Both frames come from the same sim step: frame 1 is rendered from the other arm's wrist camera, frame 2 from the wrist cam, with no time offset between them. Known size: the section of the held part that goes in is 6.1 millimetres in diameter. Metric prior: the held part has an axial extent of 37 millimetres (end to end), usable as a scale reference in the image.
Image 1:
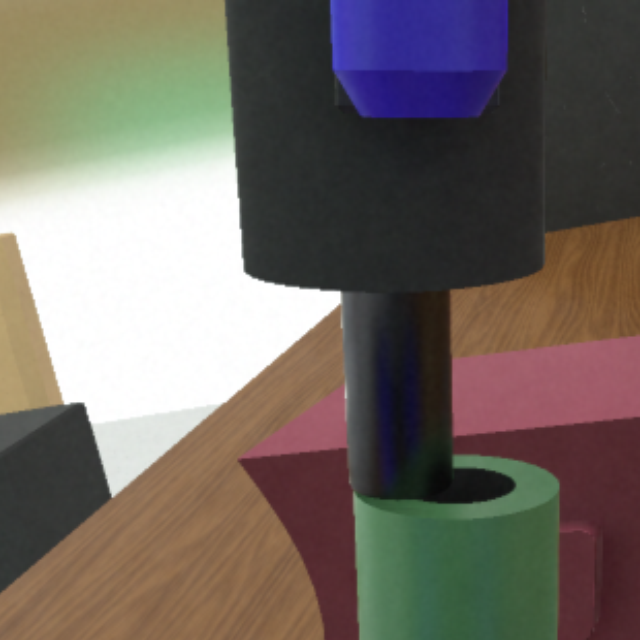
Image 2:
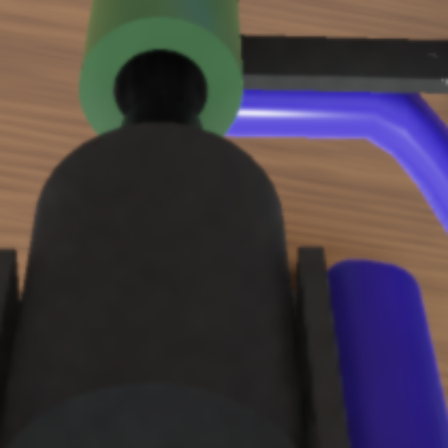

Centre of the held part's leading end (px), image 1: (401, 483)
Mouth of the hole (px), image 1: (456, 484)
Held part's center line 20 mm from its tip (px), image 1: (390, 129)
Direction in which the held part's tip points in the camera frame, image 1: [0.00, 0.94, 0.33]
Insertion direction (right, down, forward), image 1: [0.00, 0.95, 0.32]
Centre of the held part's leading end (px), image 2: (161, 130)
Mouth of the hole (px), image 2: (160, 91)
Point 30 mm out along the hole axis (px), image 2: (145, 360)
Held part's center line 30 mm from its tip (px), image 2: (154, 410)
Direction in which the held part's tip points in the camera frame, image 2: [-0.02, -0.45, 0.89]
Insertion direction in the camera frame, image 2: [0.00, -0.44, 0.90]
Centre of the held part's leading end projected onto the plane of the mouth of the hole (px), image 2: (161, 129)
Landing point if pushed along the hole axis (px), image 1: (401, 486)
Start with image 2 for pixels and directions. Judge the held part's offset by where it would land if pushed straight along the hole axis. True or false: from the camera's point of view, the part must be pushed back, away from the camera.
False
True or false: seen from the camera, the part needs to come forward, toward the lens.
True
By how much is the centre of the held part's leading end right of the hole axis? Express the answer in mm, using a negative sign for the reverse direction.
+0.2
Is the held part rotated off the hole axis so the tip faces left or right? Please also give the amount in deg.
Left, 1 degree
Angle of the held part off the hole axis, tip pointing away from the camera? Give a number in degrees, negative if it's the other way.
0
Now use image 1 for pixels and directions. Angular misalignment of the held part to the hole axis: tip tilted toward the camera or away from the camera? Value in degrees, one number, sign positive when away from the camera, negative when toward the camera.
+1
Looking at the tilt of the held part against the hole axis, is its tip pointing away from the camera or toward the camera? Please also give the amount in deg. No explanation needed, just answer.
Away, 1 degree
